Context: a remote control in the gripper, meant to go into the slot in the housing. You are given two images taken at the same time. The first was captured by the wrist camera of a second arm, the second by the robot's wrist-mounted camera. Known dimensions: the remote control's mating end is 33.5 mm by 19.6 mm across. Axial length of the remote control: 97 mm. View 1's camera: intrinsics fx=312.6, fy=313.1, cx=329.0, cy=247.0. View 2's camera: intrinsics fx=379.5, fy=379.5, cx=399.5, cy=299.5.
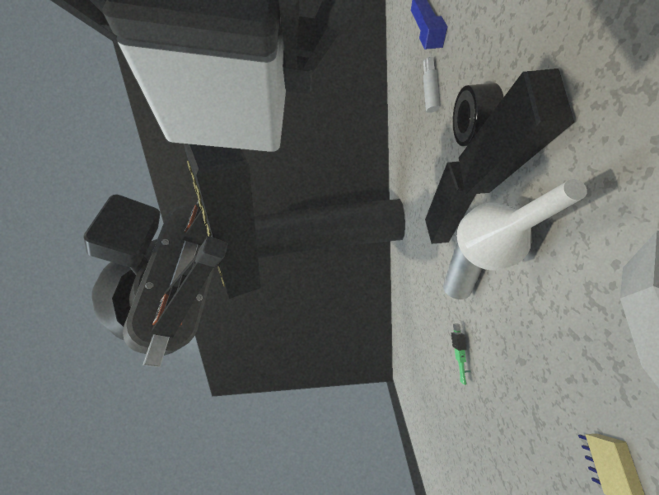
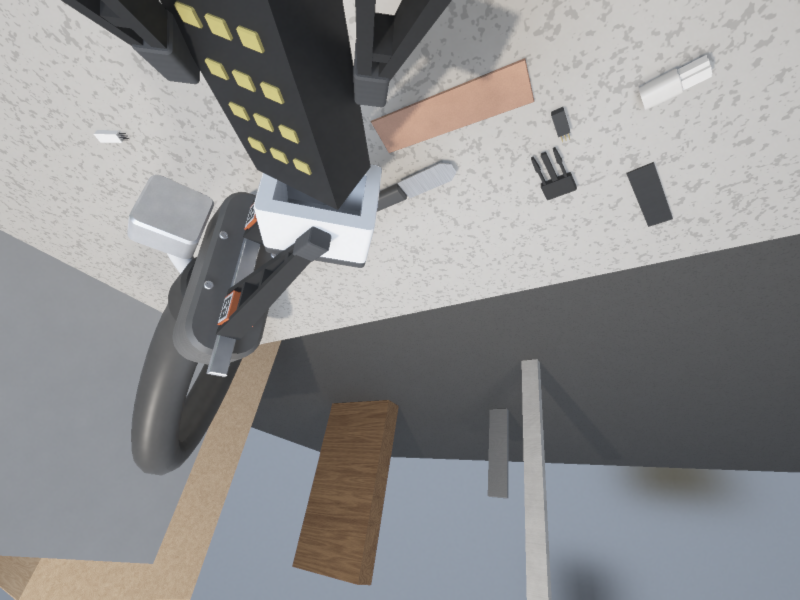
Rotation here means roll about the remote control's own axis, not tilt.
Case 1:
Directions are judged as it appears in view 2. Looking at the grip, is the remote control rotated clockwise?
Yes
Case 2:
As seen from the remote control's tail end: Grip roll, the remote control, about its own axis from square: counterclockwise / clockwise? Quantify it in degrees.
29 degrees clockwise
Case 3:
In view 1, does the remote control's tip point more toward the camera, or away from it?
Toward
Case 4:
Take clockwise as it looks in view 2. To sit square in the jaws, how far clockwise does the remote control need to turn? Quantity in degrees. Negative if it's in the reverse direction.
-29
